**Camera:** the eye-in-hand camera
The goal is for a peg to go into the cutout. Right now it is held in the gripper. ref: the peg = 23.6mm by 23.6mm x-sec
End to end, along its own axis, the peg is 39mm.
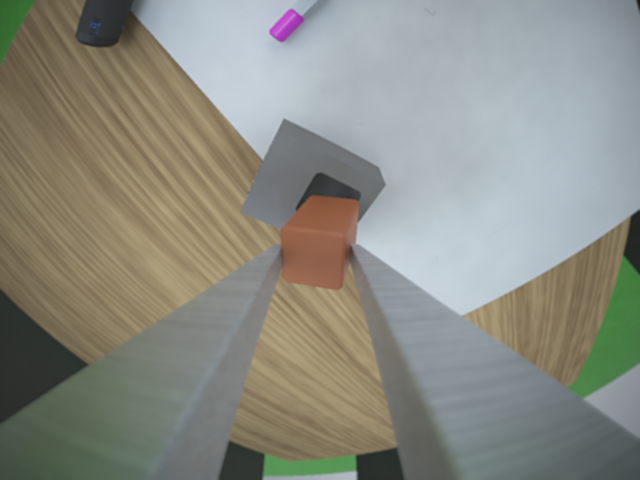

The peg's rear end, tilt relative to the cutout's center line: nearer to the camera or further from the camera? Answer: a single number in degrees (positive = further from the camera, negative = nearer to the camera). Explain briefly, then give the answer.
Leading end at [333, 220]
30 mm back along its center line: [317, 249]
If it were straight, that would be at [335, 263]
The difference has a component of 12.6 px nearer to the camera
At about 1.96 px/mm, that's 12.6 / 1.96 = 6.4 mm
Its rear end leans asin(6.4 / 30) = 12° that way, so its leading end points further from the camera
So: -12
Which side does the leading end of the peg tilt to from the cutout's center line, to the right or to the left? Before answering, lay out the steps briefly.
Leading end at [333, 220]
30 mm back along its center line: [317, 249]
If it were straight, that would be at [335, 263]
The difference has a component of 17.0 px to the left
At about 2.59 px/mm, that's 17.0 / 2.59 = 6.6 mm
Its rear end leans asin(6.6 / 30) = 13° that way, so its leading end points to the right
So: right
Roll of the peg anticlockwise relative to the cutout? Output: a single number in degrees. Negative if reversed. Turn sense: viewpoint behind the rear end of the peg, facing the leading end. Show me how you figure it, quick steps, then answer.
Across its leading end, its midline runs from [310, 218] to [355, 223]
Matched to the cutout, that would run from [313, 208] to [352, 233]
So it's rolled about 28° anticlockwise
So: 28
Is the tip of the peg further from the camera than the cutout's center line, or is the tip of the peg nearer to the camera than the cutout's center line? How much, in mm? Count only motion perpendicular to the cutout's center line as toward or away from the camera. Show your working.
Leading end at [333, 220], cutout at [328, 202]
Gap along the axis ≈ 4.6 mm
Pushed straight in, it lands at [332, 215]
Its miss has a component of 13.3 px further from the camera
Scale that way ≈ 1.79 px/mm
Offset = 13.3 / 1.79 = 7.4 mm
So: further, 7.4 mm
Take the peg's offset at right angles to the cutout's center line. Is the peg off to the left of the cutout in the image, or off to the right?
It's off to the right.
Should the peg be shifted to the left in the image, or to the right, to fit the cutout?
It should be shifted to the left.
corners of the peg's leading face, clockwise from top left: [311, 196], [357, 201], [354, 244], [310, 238]
